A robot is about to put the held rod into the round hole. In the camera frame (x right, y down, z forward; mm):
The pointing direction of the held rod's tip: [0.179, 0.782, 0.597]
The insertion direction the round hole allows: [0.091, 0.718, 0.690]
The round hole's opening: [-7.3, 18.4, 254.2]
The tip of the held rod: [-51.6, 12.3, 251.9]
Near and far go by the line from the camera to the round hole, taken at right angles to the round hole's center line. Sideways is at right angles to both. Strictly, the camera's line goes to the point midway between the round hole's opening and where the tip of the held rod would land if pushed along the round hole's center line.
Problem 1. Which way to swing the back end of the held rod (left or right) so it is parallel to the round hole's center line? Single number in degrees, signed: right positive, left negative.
3
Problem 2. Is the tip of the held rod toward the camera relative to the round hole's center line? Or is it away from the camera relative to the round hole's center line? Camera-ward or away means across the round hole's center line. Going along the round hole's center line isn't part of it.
away
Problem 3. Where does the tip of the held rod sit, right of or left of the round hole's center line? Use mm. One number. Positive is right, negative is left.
-41
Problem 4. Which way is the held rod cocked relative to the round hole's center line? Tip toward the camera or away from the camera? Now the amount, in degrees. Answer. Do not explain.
toward, 8°
